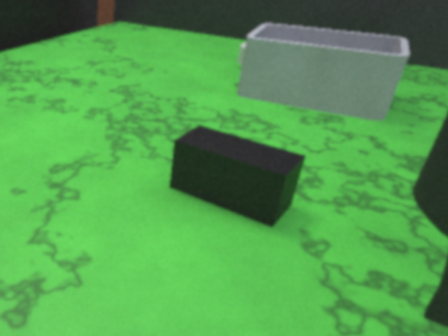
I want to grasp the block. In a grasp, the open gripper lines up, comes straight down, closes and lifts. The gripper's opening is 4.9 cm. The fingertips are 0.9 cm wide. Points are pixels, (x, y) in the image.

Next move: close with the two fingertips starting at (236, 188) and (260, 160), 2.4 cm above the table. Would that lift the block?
Yes
